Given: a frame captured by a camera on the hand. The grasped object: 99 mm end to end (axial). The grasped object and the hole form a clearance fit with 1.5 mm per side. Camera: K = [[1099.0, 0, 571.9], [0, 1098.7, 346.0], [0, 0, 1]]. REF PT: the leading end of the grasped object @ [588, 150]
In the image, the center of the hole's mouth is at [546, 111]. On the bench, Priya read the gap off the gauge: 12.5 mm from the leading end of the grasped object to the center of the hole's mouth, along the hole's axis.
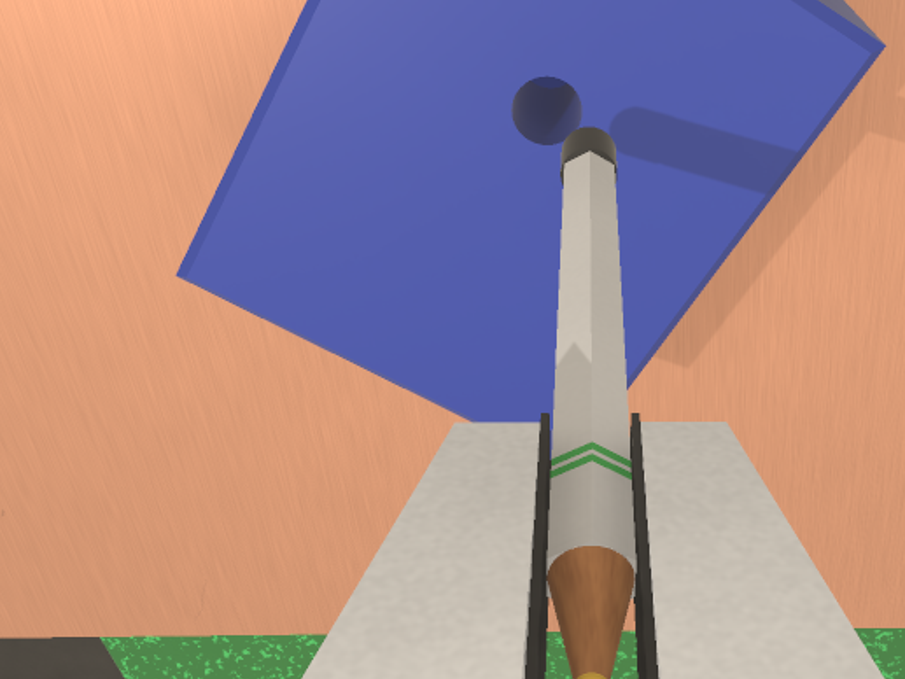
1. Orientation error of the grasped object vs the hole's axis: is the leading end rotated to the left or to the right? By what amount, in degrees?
0°

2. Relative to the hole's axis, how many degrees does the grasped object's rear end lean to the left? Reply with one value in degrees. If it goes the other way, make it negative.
0

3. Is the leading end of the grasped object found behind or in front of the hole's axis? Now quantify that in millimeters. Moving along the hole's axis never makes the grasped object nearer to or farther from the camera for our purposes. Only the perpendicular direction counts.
Behind, 1 mm

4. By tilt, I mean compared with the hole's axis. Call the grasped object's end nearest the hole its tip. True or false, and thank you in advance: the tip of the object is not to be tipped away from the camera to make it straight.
False

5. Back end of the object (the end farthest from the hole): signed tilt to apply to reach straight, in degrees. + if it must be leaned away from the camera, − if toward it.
-2°
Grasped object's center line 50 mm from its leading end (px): [589, 334]
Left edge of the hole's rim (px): [511, 110]
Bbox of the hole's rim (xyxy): [511, 76, 582, 145]
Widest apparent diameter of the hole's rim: 71 px
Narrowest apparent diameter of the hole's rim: 68 px
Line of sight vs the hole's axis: 18°
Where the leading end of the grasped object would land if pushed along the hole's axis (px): [587, 121]
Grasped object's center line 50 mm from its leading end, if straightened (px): [593, 321]
